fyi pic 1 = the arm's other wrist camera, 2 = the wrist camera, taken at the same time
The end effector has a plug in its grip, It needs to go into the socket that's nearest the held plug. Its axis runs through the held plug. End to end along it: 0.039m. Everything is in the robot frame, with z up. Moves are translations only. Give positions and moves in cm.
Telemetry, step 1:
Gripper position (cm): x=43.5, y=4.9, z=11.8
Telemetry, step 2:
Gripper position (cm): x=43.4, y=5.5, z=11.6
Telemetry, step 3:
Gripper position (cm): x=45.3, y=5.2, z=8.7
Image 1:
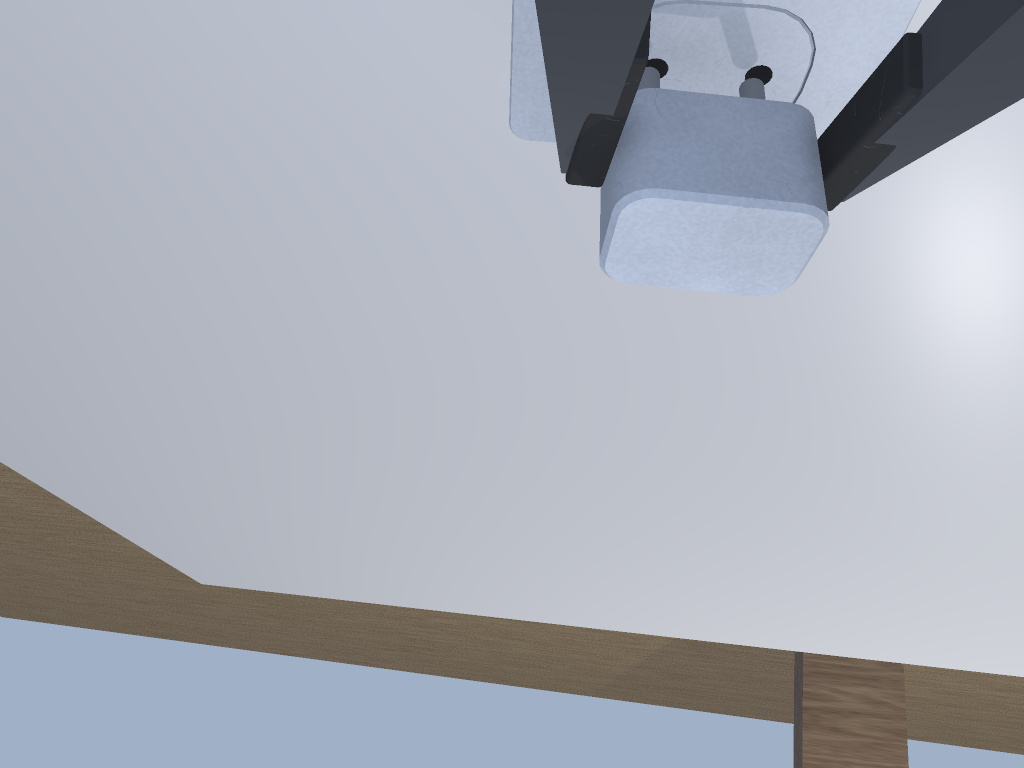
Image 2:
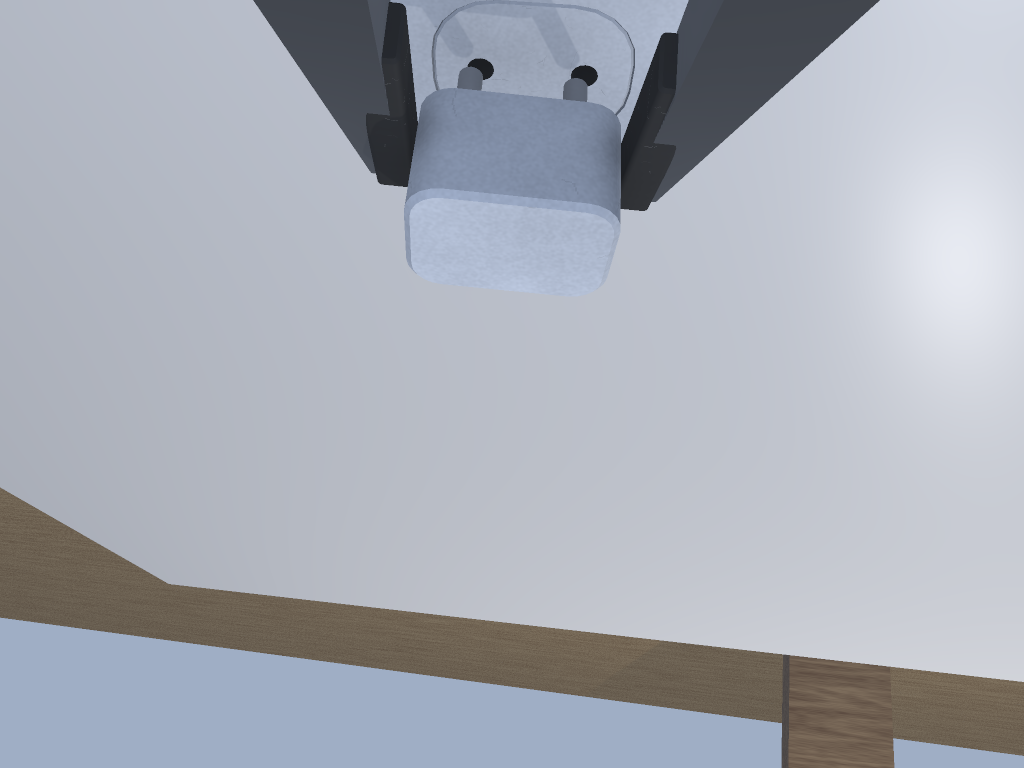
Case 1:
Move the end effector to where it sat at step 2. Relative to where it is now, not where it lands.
x=-1.9, y=0.3, z=2.9
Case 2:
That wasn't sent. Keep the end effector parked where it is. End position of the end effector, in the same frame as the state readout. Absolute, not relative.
x=45.3, y=5.2, z=8.7
